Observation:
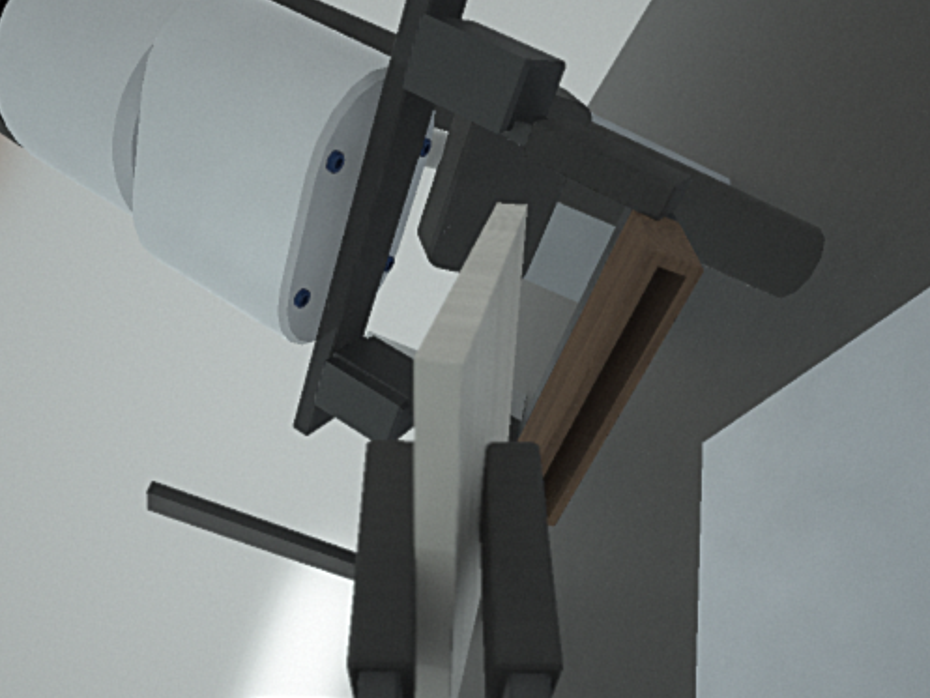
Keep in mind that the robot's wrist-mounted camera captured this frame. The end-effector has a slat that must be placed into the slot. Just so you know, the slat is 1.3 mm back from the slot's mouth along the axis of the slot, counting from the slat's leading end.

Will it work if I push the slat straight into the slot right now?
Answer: No. Tilt the slat's rear end 6 degrees right and 3 degrees away from the camera, pivoting on its leading end. Twist it 18 degrees clockwise, as seen from its rear end. Shift the slat 17.9 mm right and 11.9 mm away from the camera. Then push it straight in.

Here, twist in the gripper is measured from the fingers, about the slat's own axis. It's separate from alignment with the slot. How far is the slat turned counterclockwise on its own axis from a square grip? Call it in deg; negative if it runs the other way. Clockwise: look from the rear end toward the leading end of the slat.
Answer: 0
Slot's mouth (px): [596, 406]
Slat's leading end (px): [501, 361]
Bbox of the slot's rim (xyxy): [525, 265, 686, 517]
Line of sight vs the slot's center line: 33 degrees
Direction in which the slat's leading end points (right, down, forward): [0.21, -0.50, 0.84]
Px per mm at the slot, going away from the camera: 4.3
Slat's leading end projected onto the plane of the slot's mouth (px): [501, 358]
